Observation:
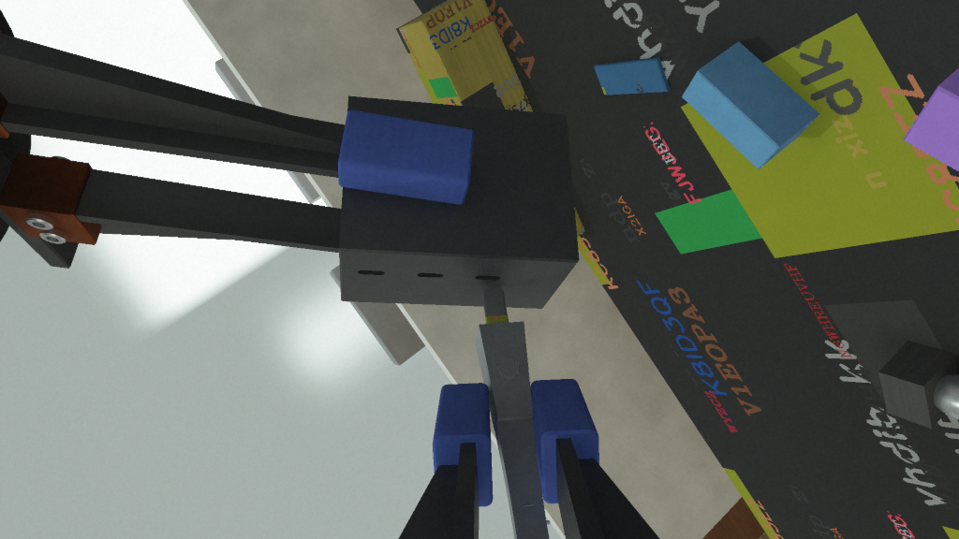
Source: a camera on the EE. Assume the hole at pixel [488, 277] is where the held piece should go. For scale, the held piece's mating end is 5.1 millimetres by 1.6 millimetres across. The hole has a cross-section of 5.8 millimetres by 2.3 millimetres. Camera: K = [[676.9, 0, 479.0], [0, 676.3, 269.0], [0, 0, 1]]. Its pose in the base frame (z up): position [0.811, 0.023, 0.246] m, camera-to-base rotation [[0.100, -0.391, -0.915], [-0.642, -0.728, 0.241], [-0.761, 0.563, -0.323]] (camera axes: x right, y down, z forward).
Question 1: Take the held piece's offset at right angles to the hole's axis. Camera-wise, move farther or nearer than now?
Nearer
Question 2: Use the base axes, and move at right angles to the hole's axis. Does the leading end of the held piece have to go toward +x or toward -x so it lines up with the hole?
+x
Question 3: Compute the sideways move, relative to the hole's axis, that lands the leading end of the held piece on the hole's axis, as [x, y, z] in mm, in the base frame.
[5.6, 1.0, 1.2]
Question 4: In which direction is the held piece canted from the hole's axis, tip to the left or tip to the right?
left
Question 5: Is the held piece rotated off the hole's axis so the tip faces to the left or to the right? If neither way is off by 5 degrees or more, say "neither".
left
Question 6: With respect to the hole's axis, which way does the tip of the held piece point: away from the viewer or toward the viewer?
away
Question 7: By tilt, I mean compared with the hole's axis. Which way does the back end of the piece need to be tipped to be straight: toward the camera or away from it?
The back end needs to be tipped away from the camera.
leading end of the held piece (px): (492, 289)
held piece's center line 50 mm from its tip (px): (527, 513)
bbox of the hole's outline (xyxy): [475, 275, 500, 280]
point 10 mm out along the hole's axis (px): (489, 320)
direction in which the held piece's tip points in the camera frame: [-0.12, -0.83, 0.55]
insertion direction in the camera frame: [-0.02, -0.92, 0.39]
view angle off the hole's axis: 68 degrees
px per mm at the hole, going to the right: 4.5
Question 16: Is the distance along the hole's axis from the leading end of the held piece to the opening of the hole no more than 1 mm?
yes
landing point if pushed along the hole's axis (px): (492, 287)
